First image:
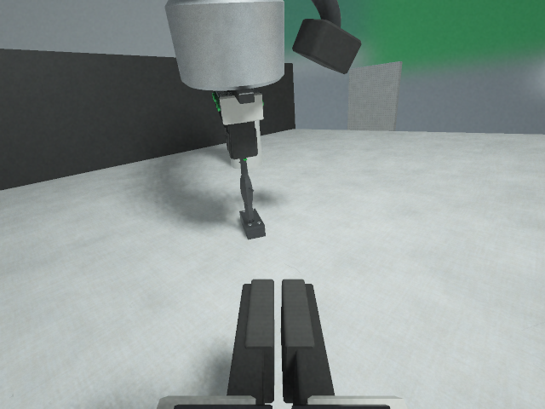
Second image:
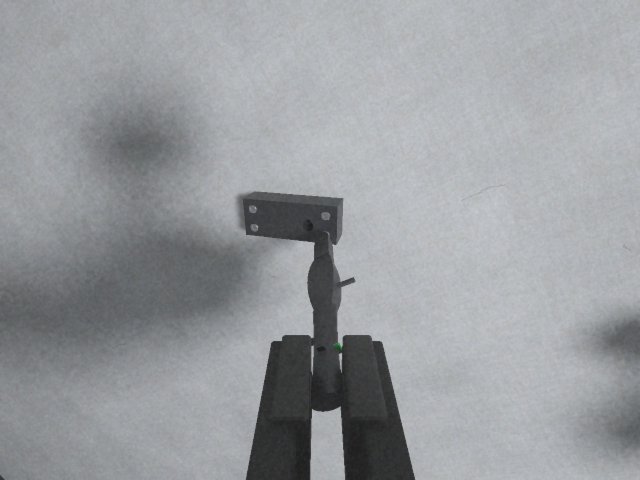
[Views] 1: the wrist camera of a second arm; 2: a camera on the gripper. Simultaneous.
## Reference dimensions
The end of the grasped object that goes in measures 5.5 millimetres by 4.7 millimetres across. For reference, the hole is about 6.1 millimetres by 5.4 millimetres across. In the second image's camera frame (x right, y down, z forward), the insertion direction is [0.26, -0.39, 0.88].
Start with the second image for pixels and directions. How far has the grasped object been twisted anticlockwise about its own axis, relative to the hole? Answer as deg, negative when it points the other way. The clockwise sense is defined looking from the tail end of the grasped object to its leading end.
24
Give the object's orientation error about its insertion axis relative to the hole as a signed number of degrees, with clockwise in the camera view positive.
-24°
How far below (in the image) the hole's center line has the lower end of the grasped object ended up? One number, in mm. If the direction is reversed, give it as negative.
2.9
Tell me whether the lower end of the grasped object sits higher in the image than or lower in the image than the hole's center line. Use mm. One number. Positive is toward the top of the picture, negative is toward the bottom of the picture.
-2.9
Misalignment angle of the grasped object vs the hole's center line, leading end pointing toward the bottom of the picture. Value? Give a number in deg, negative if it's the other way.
-2
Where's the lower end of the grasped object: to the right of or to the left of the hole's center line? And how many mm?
8.7 mm right
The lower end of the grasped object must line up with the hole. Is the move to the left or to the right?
Left
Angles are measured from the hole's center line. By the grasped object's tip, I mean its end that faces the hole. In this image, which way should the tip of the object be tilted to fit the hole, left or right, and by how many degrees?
Right, 15 degrees
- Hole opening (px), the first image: (251, 221)
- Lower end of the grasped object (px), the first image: (250, 222)
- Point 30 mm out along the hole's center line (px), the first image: (248, 195)
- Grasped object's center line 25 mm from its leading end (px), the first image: (248, 203)
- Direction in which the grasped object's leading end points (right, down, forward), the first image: [0.03, 0.80, 0.60]
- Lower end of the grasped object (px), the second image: (323, 236)
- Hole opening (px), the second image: (308, 226)
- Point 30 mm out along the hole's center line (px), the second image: (286, 251)
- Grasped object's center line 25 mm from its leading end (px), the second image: (324, 261)
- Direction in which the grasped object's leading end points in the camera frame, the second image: [0.00, -0.43, 0.90]
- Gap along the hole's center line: 3.6 mm
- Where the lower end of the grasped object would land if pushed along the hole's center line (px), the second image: (325, 233)
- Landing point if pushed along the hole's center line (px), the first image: (250, 225)
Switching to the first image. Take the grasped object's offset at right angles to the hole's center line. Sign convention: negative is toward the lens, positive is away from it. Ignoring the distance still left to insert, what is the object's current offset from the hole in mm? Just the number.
-9.1
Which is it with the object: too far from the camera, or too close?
Too close to the camera, 9.1 mm.
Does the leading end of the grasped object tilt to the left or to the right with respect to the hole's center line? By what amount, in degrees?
0°
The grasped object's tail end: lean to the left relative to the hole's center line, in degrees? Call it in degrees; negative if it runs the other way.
0
